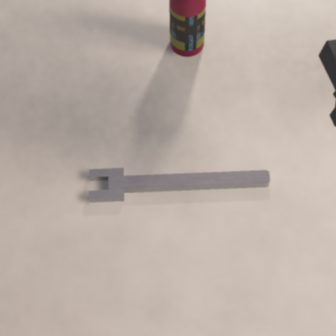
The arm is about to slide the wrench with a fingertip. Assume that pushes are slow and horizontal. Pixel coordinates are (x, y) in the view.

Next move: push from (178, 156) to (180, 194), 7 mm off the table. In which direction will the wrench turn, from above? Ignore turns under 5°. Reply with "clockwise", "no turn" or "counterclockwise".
clockwise
